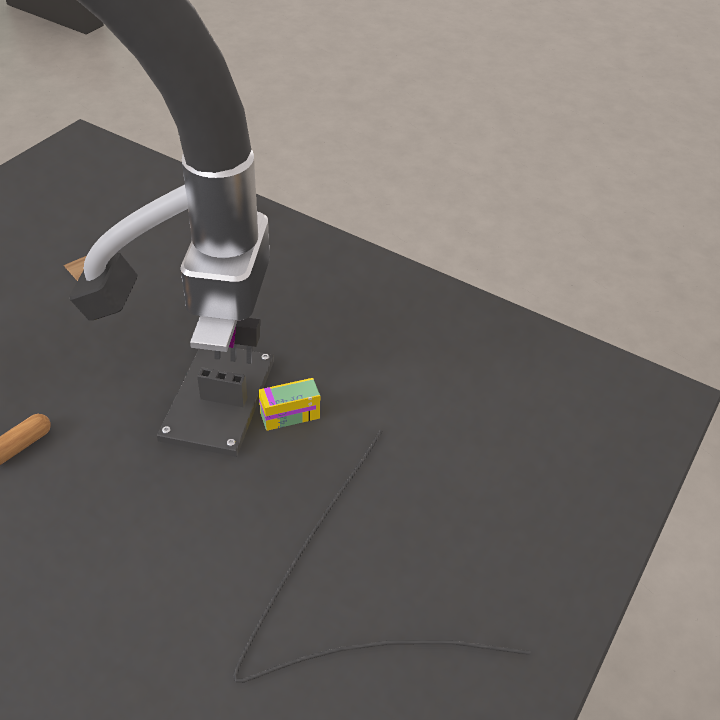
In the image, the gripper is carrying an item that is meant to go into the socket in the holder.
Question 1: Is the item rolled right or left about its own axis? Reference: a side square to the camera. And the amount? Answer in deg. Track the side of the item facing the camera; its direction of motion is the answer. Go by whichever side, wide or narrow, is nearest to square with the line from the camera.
left, 14°
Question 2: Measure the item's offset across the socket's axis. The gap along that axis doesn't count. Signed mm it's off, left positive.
-9.9 mm
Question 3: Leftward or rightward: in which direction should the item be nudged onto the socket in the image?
Leftward
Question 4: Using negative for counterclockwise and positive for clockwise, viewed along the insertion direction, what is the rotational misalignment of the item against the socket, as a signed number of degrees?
-4°
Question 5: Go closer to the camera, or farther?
Closer.
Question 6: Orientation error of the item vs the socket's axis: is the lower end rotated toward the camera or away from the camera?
toward
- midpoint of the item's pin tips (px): (233, 360)
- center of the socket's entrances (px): (221, 375)
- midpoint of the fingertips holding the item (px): (234, 334)
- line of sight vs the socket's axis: 43°
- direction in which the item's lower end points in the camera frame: [-0.08, 0.81, 0.59]
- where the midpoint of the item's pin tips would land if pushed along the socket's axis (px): (233, 362)
